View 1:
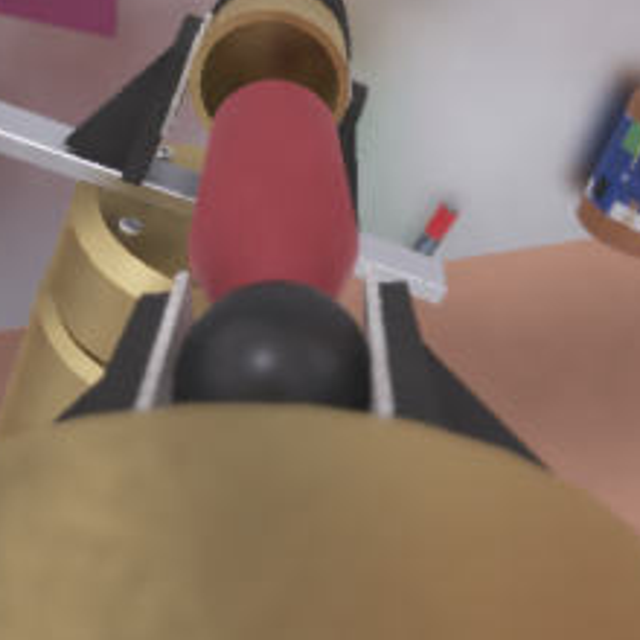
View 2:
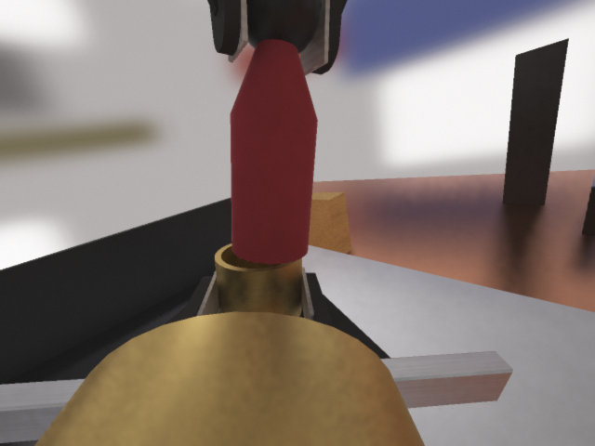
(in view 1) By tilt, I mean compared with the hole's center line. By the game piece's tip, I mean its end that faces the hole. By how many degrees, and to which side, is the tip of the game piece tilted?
3° to the left
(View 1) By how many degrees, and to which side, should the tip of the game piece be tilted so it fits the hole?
3° to the right
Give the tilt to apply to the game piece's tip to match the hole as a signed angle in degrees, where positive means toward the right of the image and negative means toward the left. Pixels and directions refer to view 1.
+3°
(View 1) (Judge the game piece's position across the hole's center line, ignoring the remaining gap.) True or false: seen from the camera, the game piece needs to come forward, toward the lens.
True
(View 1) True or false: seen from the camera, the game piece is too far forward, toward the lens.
False
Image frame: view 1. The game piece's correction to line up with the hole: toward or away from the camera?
Toward
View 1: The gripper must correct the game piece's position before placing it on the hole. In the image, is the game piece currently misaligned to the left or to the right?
To the right
